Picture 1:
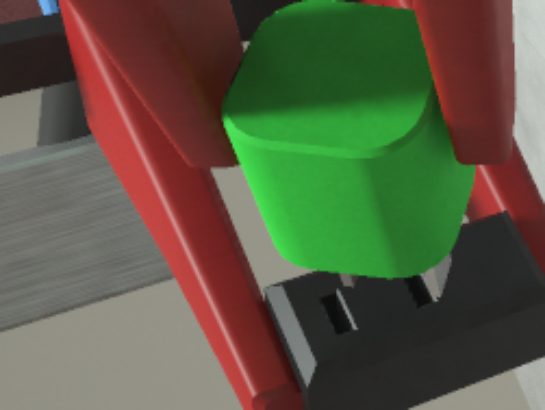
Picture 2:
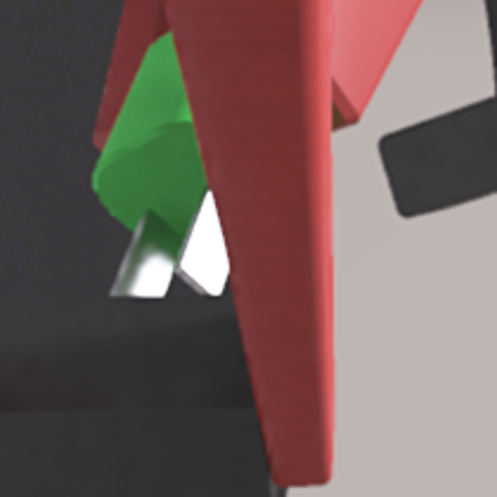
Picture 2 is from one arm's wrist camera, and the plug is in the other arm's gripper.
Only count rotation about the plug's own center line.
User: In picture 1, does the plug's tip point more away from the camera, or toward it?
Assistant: away
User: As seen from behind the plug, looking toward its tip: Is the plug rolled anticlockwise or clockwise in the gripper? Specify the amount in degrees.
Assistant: clockwise, 9 degrees
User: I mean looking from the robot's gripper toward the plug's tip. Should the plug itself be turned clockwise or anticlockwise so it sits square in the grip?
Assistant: anticlockwise
